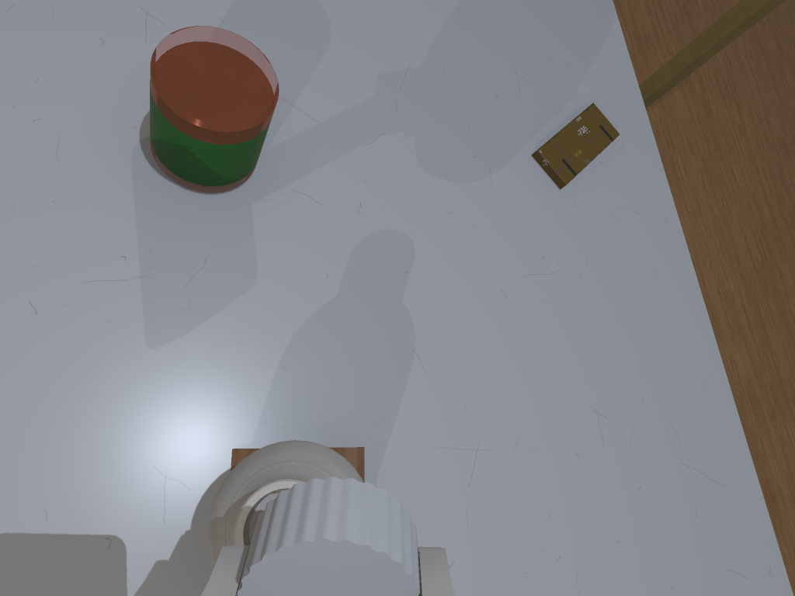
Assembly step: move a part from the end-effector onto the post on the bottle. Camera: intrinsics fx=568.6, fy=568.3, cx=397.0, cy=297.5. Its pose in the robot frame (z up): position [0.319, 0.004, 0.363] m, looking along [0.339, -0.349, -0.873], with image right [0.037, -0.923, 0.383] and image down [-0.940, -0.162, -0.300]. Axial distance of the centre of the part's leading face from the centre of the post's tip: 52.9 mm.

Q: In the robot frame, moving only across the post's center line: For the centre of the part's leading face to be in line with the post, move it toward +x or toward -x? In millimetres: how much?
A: 2.1 mm -x

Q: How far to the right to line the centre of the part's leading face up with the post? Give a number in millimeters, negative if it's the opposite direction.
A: -14.7

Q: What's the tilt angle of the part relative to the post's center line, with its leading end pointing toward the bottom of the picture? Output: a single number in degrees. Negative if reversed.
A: -43

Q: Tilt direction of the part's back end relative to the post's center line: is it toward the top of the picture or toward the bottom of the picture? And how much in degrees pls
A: 43° down

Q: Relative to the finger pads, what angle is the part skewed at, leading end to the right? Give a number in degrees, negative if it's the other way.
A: 0

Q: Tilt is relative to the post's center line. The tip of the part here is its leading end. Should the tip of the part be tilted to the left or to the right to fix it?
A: The tip should be tilted to the left.

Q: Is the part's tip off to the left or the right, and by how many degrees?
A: The right, 4°

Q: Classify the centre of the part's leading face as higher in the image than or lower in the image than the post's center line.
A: higher

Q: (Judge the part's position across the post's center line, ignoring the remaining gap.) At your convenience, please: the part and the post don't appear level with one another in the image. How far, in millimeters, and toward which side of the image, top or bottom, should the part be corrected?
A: Toward the bottom, 1.5 mm

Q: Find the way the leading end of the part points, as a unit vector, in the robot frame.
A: [0.70, -0.24, -0.67]

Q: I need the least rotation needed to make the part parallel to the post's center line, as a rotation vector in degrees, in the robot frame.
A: [3, 42, -11]
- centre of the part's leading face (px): [336, 539]
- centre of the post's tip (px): [285, 531]
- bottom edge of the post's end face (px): [282, 584]
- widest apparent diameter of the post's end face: 105 px
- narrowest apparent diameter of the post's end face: 95 px
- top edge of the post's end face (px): [288, 481]
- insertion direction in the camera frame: [-0.13, 0.32, 0.94]
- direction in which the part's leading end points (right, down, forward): [-0.01, -0.42, 0.91]
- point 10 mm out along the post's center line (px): [283, 533]
